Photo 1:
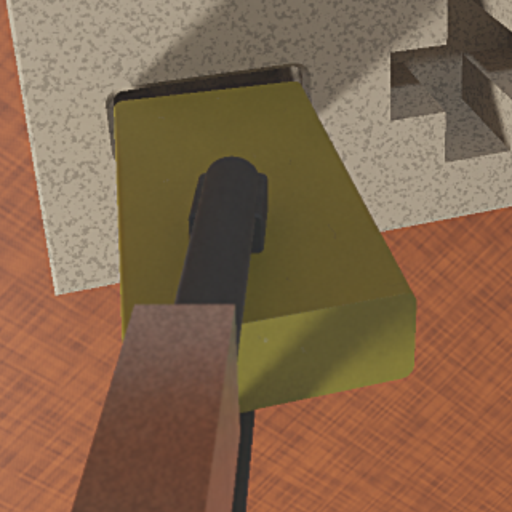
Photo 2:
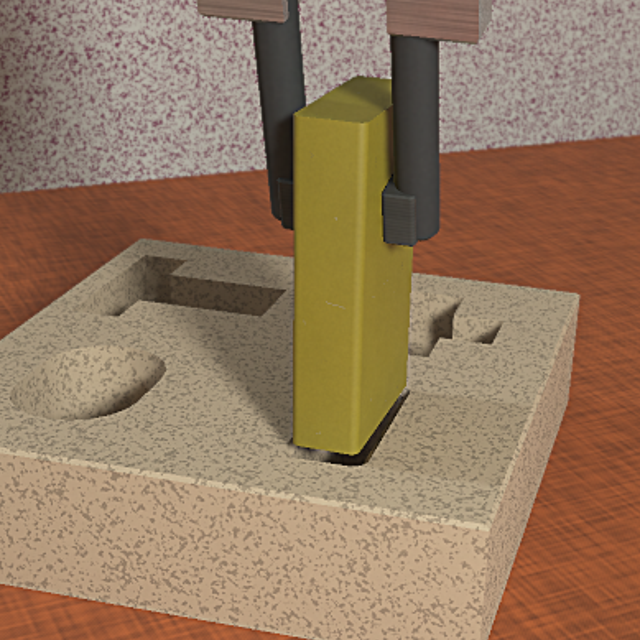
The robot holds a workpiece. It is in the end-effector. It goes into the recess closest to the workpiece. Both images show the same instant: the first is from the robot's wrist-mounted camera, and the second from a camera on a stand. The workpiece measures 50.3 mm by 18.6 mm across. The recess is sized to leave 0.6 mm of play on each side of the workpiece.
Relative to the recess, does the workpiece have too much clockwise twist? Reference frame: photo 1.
Yes.

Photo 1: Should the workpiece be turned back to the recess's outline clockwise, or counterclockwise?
counterclockwise

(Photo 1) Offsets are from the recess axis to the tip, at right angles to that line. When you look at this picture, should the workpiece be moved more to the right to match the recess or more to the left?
right

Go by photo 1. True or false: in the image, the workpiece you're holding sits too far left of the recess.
True

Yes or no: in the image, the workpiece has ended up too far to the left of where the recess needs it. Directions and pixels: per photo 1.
Yes

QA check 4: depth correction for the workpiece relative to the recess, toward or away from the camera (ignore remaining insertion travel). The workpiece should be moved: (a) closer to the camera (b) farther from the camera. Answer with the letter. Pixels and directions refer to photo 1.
a

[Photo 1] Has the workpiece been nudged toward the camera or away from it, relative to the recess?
Away from it
